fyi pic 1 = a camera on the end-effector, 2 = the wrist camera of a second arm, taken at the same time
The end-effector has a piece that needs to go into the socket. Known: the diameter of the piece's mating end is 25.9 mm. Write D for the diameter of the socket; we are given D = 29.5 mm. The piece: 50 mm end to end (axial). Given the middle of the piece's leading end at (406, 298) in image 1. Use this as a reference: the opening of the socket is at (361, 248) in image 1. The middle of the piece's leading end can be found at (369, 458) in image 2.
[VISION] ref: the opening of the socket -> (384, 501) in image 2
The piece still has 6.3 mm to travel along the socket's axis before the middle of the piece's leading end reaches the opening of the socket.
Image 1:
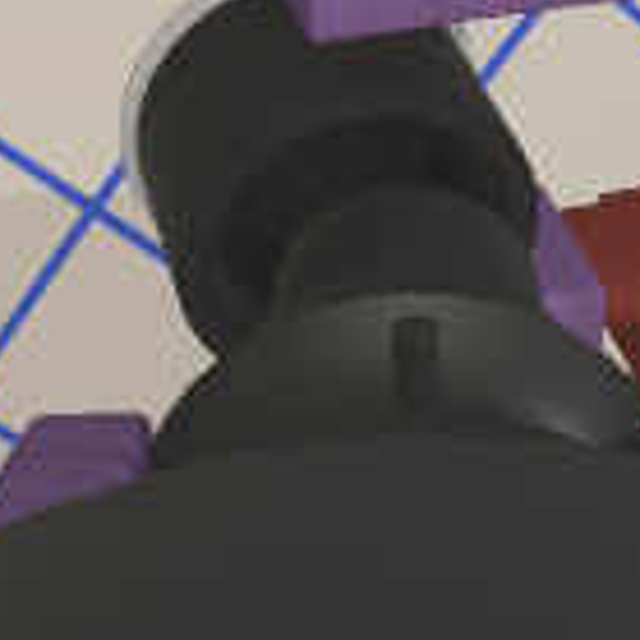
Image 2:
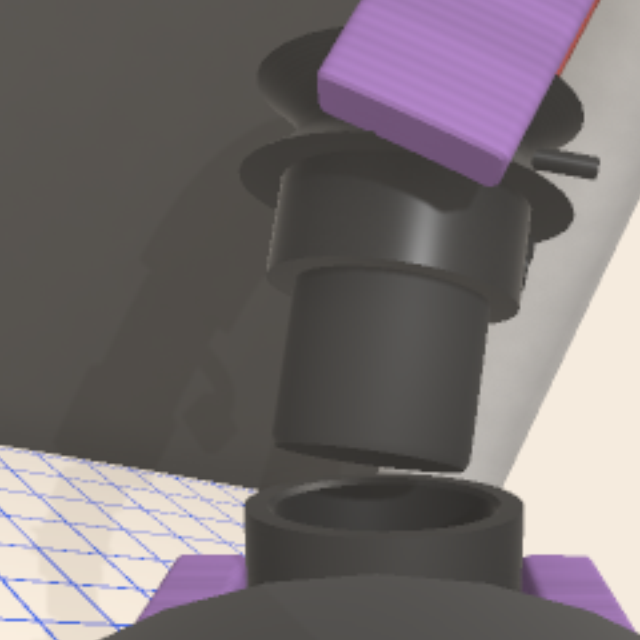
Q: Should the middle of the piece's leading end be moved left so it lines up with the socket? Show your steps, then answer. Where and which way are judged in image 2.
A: Tip at (369, 458), socket at (384, 501)
Gap along the axis ≈ 6.3 mm
Pushed straight in, it lands at (369, 506)
Its miss has a component of 14.6 px left
Scale that way ≈ 7.62 px/mm
Offset = 14.6 / 7.62 = 1.9 mm
Answer: no
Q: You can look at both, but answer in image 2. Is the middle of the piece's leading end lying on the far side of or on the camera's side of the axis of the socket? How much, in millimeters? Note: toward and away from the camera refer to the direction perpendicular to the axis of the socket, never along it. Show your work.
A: Image 2: tip at (369, 458), socket at (384, 501)
Image 1: tip at (406, 298), socket at (361, 248)
Let g be the gap along the axis, d the offset away from image 2's camera, and s the offset to the right in image 2
s ≈ -1.9 mm
In image 2 it looks 5.5 mm out along the axis: 0.97 g + 0.23 d = 5.5
In image 1 it looks 2.0 mm across the axis (right is positive): -0.95 d + 0.3 s = 2.0
Solving: g = 6.3 mm, d = -2.7 mm
Answer: camera's side, 2.7 mm
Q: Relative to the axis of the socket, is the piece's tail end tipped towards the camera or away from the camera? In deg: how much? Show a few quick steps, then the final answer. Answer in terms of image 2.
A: If it were straight, the piece would be seen about 79° from end-on
It's seen about 95° from end-on
Its tail end leans 95 - 79 = 16° away from the camera, so its tip points towards the camera
Answer: away, 16 degrees
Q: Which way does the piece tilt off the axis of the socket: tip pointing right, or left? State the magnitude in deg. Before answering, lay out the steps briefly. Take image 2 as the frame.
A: Tip at (369, 458)
30 mm back along its center line: (400, 236)
If it were straight, that would be at (368, 223)
The difference has a component of 32.2 px right
At about 7.84 px/mm, that's 32.2 / 7.84 = 4.1 mm
Its tail end leans asin(4.1 / 30) = 8° that way, so its tip points left
Answer: left, 8 degrees
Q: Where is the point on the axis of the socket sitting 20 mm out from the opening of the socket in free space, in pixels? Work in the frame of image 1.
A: (419, 379)
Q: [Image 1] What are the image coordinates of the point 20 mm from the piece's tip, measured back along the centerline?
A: (410, 418)
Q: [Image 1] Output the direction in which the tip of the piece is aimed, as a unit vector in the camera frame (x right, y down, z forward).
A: [-0.02, -0.62, 0.78]
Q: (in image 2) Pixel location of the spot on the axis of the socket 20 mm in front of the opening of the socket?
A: (384, 350)
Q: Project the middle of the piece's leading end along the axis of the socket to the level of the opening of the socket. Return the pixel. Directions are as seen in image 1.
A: (388, 259)
